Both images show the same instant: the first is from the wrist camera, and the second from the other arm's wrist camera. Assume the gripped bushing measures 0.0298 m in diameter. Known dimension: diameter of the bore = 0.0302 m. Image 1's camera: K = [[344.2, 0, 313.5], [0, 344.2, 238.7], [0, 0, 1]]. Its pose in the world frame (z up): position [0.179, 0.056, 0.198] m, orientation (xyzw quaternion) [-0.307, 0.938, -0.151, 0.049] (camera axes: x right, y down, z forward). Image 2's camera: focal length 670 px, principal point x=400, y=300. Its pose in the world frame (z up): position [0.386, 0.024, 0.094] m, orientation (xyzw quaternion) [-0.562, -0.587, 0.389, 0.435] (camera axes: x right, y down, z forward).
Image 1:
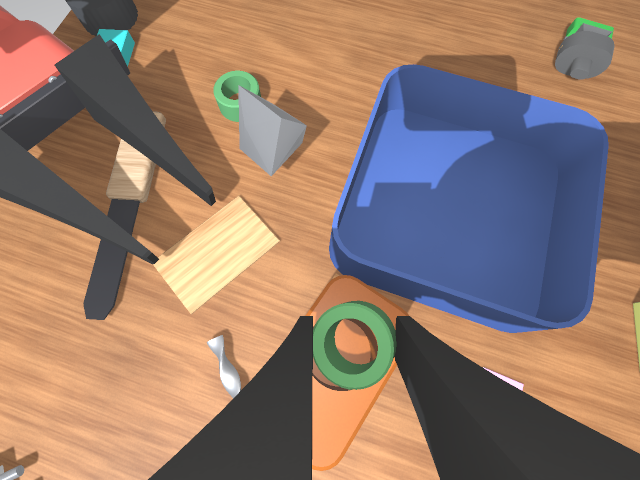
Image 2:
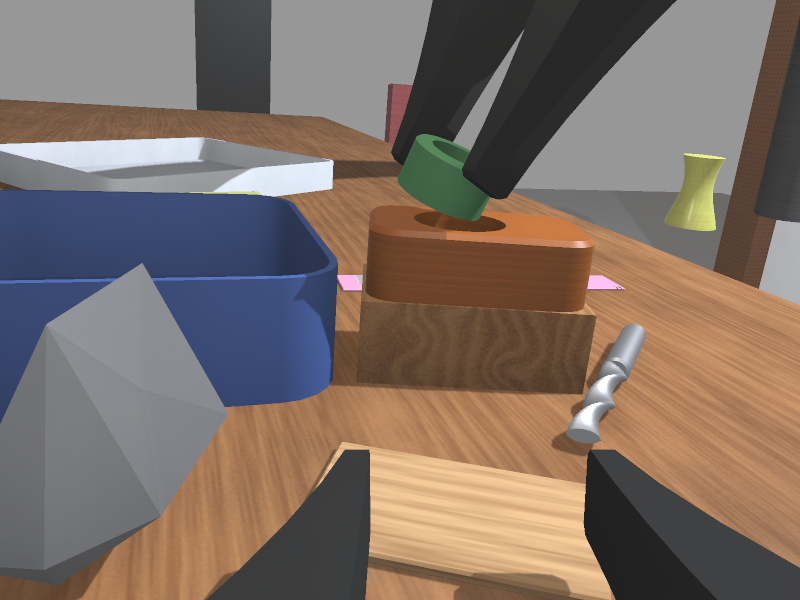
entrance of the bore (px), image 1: x=341, y=351
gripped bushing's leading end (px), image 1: x=358, y=338
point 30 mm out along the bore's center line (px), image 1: x=348, y=350
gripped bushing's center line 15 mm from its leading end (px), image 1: x=350, y=345
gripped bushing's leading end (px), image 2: x=439, y=197
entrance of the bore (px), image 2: x=459, y=221
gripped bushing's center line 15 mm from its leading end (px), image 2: x=459, y=155
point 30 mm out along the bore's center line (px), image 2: x=469, y=127
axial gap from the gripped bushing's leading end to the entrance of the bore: 6.8 mm
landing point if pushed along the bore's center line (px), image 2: x=437, y=218
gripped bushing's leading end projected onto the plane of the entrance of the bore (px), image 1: x=356, y=339
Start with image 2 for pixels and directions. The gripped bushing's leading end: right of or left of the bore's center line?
left
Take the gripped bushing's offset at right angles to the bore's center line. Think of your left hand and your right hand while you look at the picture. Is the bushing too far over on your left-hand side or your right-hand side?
It's too far over on the left-hand side.
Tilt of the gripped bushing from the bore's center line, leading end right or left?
left
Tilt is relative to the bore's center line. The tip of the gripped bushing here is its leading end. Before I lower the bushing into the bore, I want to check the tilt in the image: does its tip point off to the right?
No
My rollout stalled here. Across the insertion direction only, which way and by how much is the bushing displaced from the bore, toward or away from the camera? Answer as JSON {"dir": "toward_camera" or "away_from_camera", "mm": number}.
{"dir": "away_from_camera", "mm": 1.7}
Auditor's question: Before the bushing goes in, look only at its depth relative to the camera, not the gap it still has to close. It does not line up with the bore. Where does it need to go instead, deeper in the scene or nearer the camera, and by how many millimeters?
Nearer the camera, 1.7 mm
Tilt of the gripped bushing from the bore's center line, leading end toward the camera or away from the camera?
away
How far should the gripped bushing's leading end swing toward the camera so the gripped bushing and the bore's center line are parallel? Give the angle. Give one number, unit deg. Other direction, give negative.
6
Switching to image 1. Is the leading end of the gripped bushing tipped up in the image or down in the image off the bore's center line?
up
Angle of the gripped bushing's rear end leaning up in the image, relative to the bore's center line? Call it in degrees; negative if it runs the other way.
-11
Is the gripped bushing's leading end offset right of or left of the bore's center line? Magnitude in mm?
right, 6.3 mm
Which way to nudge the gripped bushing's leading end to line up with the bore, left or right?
left
